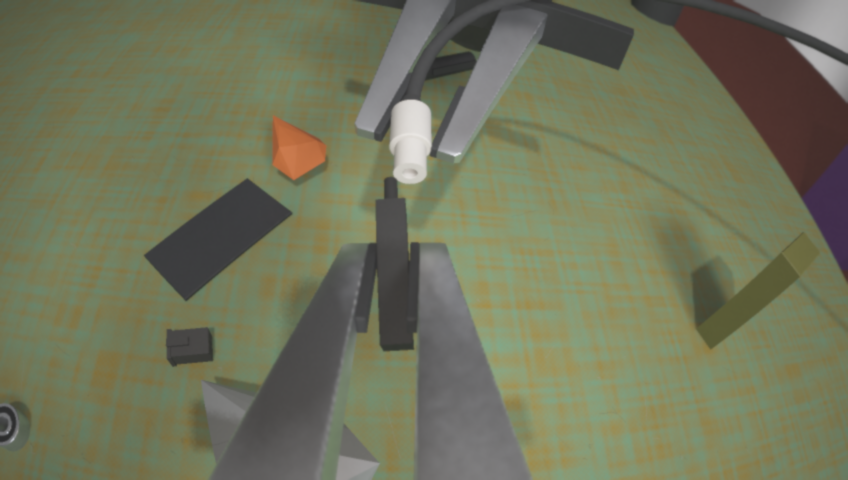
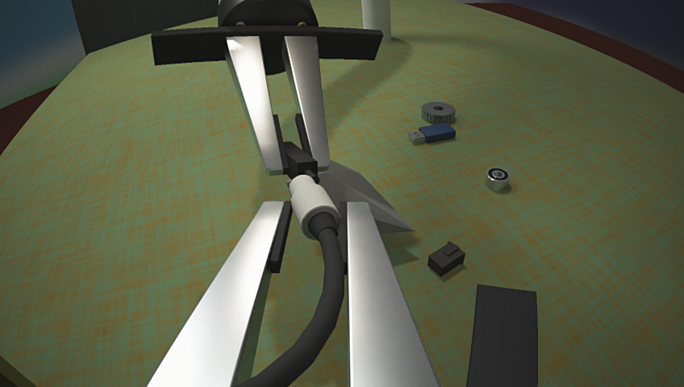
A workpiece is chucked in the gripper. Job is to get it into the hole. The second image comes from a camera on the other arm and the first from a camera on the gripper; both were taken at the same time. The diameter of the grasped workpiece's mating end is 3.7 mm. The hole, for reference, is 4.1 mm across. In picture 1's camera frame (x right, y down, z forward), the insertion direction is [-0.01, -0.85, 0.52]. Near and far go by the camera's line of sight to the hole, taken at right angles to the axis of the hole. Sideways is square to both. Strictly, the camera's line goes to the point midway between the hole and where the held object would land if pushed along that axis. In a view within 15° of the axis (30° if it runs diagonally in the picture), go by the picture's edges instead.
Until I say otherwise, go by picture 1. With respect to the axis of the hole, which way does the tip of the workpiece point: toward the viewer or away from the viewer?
toward
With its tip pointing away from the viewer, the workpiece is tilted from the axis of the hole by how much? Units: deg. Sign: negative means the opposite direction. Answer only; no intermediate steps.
-8
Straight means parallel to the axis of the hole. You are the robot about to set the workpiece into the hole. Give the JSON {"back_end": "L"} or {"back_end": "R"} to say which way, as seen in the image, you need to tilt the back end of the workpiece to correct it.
{"back_end": "L"}
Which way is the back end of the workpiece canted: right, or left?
It's canted right.
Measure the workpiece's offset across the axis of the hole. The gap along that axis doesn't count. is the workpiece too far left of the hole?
yes
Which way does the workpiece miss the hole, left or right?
left
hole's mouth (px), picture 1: (409, 173)
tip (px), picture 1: (390, 179)
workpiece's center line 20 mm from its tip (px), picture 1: (393, 248)
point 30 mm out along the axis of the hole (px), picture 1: (408, 270)
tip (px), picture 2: (314, 181)
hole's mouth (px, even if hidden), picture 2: (302, 186)
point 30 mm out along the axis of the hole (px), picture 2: (285, 154)
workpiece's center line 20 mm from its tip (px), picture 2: (298, 166)
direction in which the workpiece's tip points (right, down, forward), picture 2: [0.39, 0.32, -0.87]
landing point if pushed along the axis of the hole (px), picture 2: (316, 184)
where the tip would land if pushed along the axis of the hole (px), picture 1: (390, 172)
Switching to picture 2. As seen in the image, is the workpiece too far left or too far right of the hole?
Too far right
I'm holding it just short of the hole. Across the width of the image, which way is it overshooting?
To the right.
